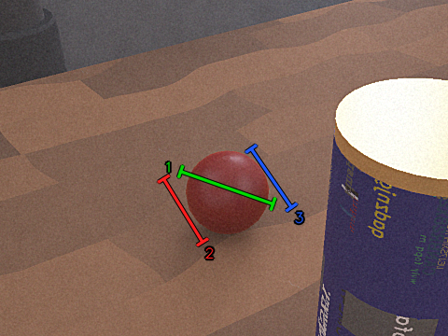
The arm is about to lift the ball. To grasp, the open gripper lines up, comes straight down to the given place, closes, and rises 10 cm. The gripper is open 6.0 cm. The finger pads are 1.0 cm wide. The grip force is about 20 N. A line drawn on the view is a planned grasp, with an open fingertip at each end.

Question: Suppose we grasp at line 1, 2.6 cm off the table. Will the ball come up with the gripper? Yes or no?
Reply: Yes
